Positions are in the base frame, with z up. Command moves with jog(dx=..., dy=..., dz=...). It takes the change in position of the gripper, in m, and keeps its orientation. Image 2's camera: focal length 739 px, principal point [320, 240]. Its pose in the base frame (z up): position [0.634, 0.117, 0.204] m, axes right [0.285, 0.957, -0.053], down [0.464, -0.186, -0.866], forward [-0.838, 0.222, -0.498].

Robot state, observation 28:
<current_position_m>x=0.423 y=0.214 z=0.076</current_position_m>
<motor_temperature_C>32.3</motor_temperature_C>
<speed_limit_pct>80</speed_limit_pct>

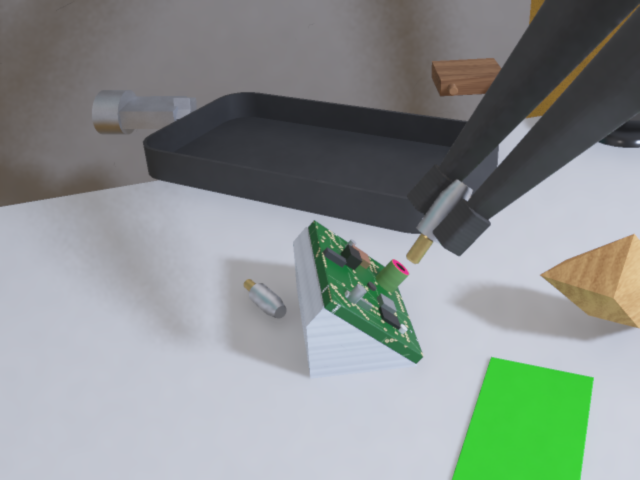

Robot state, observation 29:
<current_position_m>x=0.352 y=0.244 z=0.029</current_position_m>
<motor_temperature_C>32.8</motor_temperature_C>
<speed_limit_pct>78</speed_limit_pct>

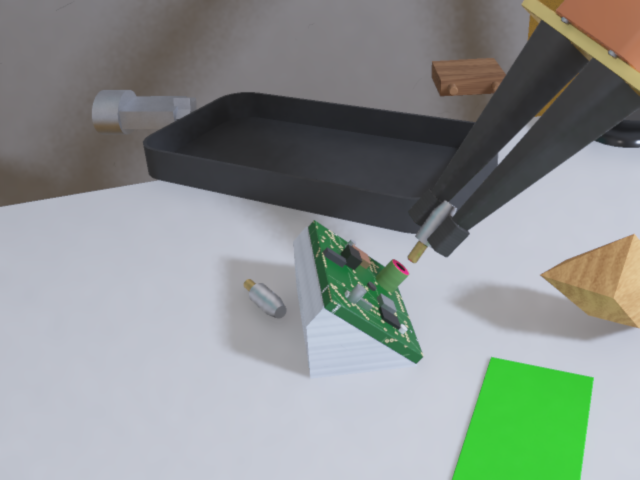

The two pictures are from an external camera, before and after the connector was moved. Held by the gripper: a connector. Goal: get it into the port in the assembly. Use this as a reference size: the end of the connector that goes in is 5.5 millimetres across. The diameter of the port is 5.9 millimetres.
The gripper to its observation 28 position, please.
jog(dx=0.071, dy=-0.030, dz=0.047)
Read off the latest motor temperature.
32.8 C
